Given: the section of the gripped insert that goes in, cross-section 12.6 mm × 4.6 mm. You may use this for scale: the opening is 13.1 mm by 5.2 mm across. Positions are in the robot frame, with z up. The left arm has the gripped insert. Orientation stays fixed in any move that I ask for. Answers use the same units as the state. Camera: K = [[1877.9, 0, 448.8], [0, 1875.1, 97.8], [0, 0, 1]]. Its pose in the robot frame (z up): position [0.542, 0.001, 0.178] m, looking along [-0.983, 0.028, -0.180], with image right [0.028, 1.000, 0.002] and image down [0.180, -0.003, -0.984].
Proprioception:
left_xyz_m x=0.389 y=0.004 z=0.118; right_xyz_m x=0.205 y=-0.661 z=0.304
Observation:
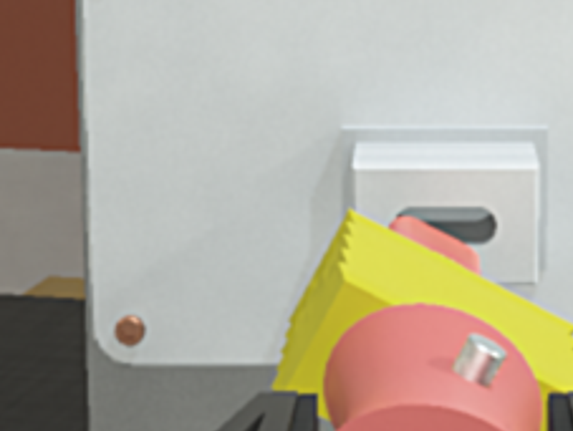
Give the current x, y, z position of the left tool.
x=0.389 y=0.004 z=0.118
